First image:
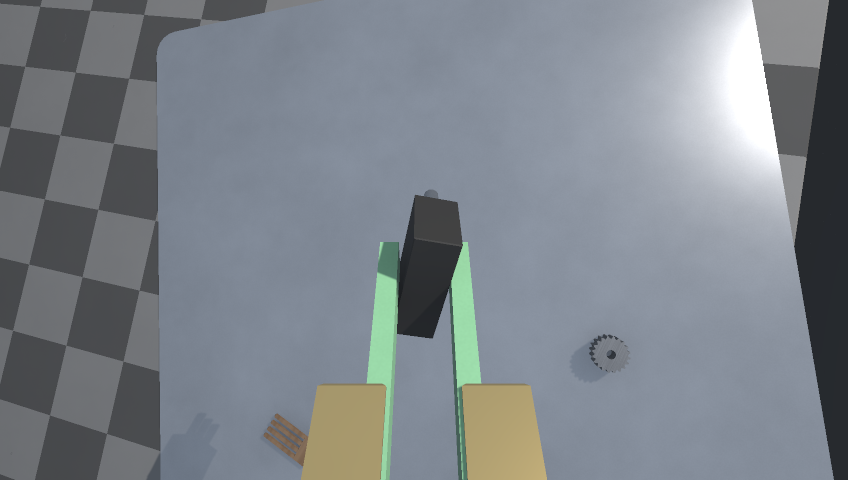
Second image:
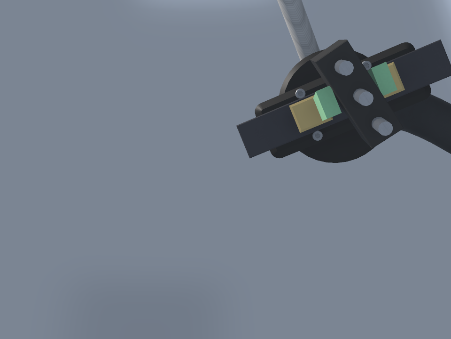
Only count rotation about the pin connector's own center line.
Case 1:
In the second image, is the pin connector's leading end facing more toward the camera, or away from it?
toward
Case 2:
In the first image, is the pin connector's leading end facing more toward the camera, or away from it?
away
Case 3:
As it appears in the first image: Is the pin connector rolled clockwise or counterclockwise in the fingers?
clockwise
